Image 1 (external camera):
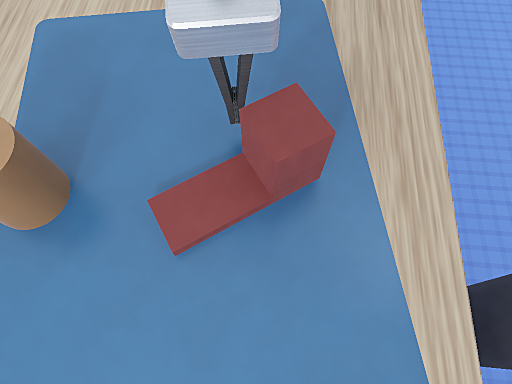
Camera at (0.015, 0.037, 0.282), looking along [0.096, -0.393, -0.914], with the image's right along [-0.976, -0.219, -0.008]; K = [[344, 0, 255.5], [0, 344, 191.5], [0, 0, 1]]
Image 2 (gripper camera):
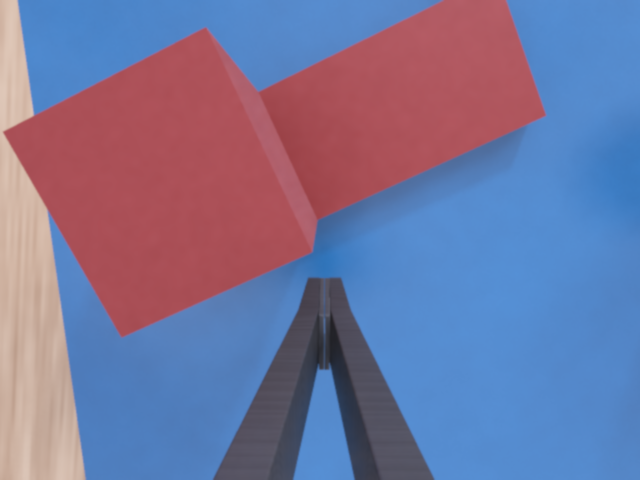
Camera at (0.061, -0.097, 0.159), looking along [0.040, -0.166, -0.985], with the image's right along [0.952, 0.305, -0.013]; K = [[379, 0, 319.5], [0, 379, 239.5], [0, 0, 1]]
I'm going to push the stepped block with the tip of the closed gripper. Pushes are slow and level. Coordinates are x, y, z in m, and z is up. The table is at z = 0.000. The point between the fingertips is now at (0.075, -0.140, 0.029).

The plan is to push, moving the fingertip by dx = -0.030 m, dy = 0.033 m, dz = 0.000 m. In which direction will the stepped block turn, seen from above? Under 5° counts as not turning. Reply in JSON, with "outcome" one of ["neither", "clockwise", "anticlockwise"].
{"outcome": "neither"}
